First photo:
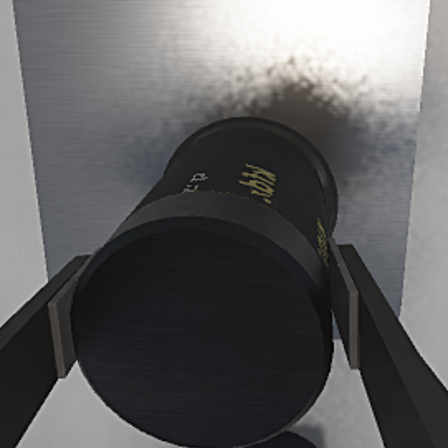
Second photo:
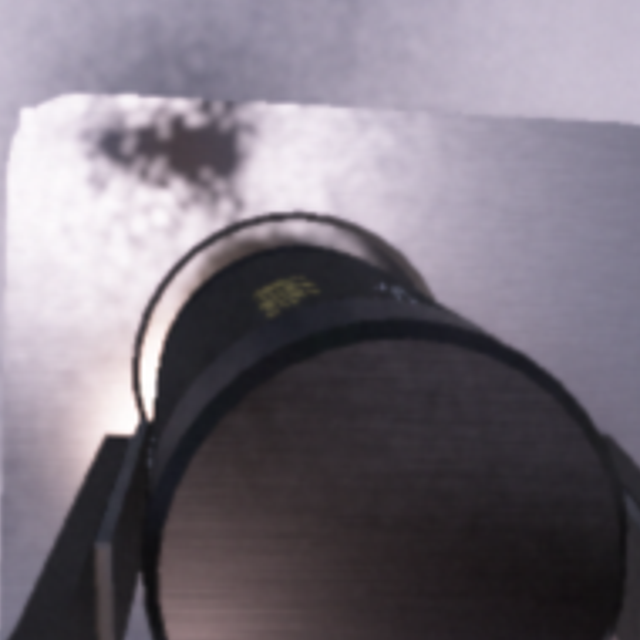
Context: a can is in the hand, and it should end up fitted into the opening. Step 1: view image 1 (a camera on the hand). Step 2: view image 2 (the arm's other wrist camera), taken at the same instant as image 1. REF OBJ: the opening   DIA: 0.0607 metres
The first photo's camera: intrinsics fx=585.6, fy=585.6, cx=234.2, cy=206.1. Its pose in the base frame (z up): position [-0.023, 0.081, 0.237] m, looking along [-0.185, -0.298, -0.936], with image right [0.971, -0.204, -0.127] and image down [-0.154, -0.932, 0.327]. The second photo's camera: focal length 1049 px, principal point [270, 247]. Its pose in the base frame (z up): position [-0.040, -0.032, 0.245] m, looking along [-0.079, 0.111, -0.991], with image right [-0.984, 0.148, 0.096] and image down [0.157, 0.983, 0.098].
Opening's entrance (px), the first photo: [247, 205]
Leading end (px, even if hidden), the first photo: [244, 204]
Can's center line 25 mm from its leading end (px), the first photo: [235, 230]
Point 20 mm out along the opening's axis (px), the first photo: [240, 225]
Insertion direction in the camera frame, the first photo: [0.13, -0.33, 0.94]
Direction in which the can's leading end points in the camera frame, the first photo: [0.13, -0.33, 0.94]
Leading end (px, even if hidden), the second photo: [297, 385]
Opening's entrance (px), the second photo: [293, 371]
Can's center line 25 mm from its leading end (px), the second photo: [314, 418]
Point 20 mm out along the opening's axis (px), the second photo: [305, 395]
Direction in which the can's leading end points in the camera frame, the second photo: [-0.09, -0.10, 0.99]
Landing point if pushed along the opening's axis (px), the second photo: [294, 380]
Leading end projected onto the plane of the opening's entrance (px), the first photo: [246, 201]

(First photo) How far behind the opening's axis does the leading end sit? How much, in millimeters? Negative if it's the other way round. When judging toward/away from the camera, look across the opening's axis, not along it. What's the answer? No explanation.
-1.6

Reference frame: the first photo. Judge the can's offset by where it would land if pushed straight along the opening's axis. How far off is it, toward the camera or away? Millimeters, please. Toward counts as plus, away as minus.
+1.6 mm

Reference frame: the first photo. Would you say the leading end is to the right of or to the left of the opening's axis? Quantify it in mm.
1.0 mm left

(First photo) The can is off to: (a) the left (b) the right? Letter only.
a
